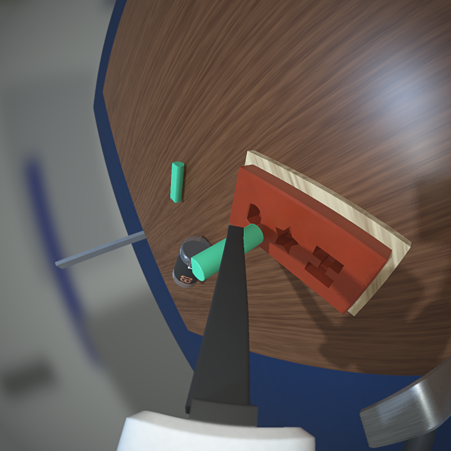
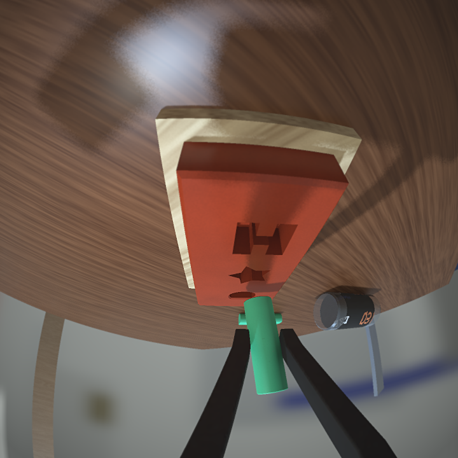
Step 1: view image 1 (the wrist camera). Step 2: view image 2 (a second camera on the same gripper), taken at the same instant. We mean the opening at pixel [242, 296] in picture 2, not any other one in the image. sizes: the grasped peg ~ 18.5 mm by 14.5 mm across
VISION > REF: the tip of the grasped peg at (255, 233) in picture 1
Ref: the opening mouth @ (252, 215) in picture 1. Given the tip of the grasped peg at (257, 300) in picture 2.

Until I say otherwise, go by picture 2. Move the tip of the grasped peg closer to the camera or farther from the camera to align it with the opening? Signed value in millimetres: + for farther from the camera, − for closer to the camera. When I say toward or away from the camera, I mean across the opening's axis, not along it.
11.7
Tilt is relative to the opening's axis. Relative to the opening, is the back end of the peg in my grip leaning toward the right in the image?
Yes
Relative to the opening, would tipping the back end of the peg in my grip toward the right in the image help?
No
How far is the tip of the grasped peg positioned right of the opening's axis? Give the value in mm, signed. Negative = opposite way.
10.2
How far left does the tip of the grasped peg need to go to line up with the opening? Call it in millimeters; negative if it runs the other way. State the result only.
10.2
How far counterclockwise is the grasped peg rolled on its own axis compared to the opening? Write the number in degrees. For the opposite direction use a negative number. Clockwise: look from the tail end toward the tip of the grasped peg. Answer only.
3.1
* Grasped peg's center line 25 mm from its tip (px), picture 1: (233, 247)
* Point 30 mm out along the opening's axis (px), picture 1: (225, 225)
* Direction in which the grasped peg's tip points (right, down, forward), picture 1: [0.75, -0.39, 0.53]
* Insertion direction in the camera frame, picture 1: [0.76, -0.30, 0.58]
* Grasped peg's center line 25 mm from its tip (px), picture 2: (263, 337)
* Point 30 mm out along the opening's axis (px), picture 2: (243, 337)
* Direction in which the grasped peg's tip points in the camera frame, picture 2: [-0.11, -0.79, 0.60]
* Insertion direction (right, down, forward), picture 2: [0.00, -0.81, 0.59]
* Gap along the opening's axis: 7.6 mm
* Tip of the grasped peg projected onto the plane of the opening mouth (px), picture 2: (256, 290)
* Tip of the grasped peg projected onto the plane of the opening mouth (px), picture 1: (261, 230)
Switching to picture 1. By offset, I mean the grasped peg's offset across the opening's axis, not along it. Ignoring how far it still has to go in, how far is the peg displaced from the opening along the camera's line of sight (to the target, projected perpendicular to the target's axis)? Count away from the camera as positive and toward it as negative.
-2.4 mm
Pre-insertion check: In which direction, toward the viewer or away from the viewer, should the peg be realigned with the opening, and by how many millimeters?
Away from the viewer, 2.4 mm
